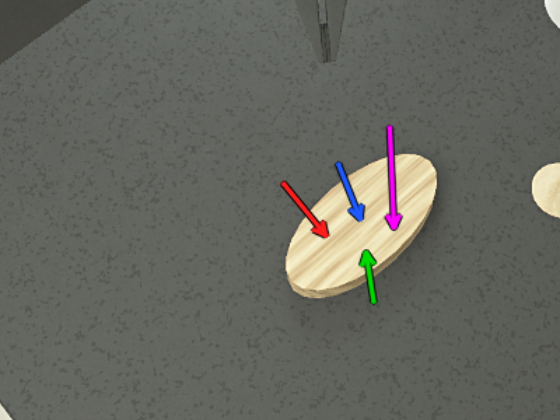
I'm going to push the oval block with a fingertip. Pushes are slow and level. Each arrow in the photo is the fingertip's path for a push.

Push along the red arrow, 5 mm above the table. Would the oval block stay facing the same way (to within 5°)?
No
